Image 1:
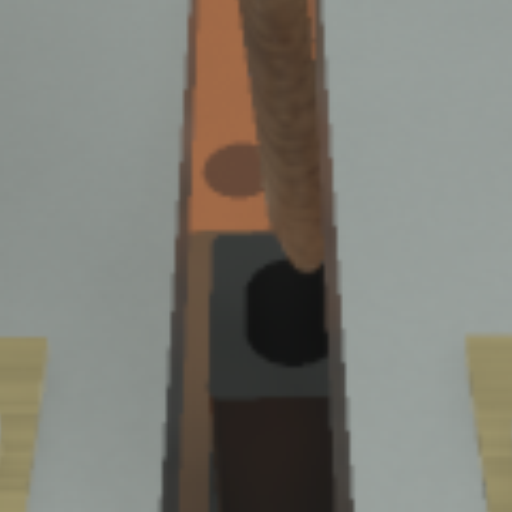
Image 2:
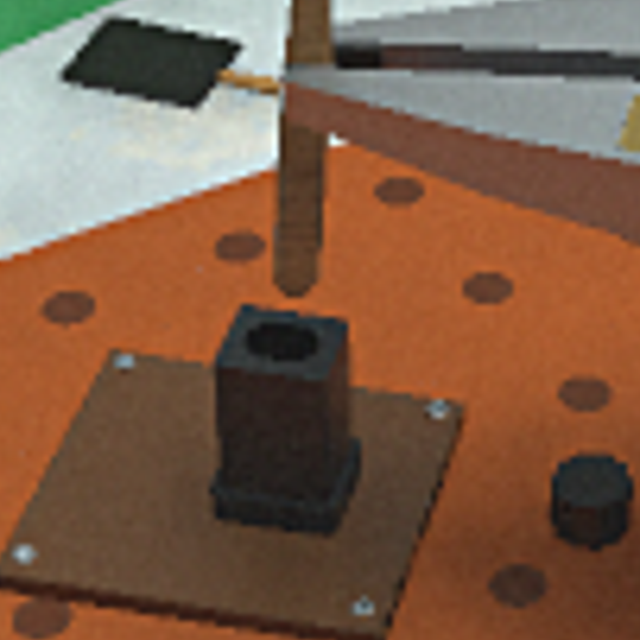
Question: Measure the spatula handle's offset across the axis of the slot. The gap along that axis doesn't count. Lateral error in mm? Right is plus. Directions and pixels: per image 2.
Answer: 3.1 mm
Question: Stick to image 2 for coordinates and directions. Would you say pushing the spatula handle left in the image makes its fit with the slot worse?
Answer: No
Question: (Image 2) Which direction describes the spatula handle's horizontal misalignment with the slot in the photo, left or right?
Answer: Right
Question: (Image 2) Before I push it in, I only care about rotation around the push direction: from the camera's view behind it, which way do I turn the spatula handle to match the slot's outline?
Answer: Clockwise
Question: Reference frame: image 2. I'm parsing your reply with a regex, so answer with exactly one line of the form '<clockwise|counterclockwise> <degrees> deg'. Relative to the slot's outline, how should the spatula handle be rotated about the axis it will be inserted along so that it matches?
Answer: clockwise 21.5 deg
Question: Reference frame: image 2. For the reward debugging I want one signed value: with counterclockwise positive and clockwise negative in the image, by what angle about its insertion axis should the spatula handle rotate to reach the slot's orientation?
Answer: -21.5°
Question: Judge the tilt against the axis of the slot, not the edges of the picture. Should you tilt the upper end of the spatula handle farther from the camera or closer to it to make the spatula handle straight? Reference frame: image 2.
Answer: farther
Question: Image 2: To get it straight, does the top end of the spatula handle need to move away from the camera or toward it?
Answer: Away
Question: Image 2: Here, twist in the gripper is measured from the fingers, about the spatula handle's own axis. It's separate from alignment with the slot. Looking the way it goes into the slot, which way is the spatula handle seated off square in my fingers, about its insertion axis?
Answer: Counterclockwise
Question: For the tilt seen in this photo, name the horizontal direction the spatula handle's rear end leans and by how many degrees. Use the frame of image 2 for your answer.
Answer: Right, 3.6°
